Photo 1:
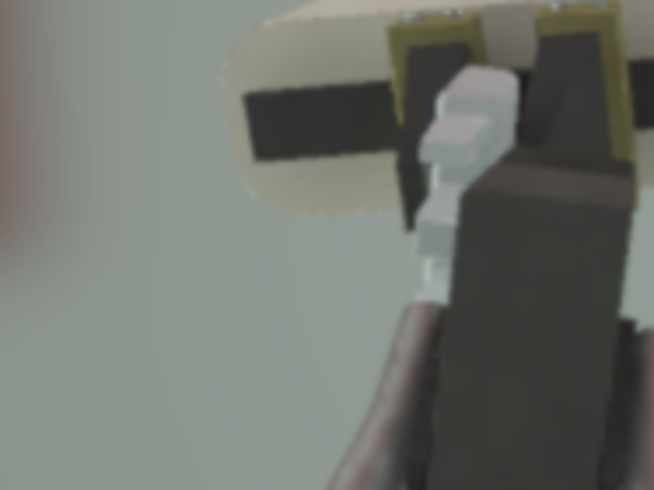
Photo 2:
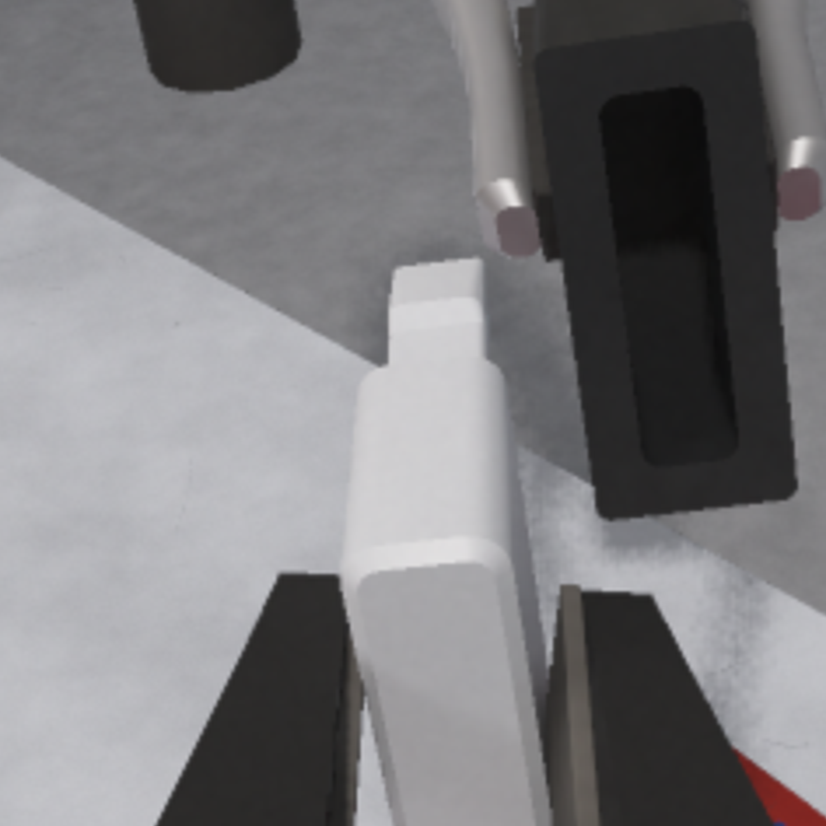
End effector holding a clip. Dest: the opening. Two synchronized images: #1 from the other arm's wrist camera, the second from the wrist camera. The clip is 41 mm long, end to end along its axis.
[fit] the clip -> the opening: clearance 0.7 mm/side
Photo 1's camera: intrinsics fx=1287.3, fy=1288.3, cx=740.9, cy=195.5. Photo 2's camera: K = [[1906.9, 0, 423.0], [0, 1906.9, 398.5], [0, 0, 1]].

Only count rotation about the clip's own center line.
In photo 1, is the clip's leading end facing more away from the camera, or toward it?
Toward
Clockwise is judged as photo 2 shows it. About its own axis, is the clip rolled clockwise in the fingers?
No
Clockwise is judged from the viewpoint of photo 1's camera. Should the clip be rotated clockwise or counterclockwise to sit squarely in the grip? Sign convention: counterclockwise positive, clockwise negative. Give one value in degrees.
12.0
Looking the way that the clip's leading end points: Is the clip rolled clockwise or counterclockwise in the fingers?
Counterclockwise
